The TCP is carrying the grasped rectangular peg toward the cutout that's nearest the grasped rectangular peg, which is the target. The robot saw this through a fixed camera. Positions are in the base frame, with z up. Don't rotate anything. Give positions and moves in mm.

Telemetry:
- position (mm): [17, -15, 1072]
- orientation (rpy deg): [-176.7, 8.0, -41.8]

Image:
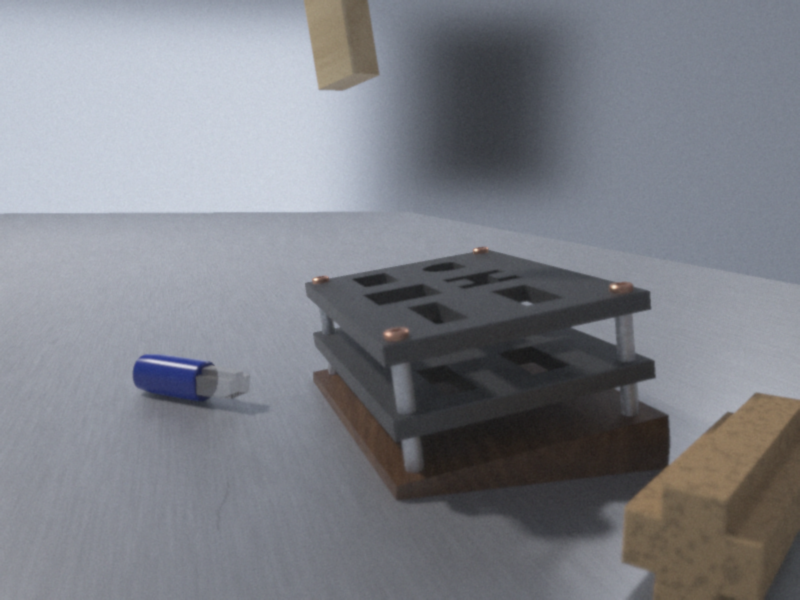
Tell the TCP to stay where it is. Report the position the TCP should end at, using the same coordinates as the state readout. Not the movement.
[17, -15, 1072]
